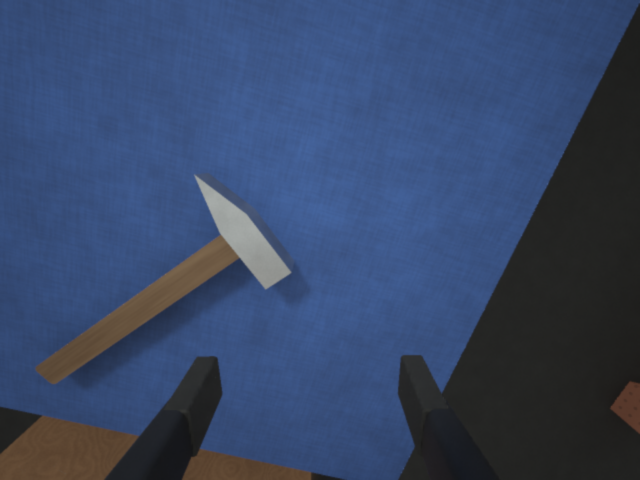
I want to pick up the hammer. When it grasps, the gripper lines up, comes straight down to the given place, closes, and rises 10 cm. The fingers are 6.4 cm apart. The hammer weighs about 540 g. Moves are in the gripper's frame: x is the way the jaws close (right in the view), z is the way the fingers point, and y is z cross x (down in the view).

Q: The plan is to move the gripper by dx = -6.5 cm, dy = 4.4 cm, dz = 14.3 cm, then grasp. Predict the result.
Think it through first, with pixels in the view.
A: Open fingertips: (210, 297) and (281, 296)
Their height above the table: 1.3 cm
Way in: clear.
Between the pads: nothing. They close 0.7 cm to the side of it.
Answer: The fingers miss it, and close on air.
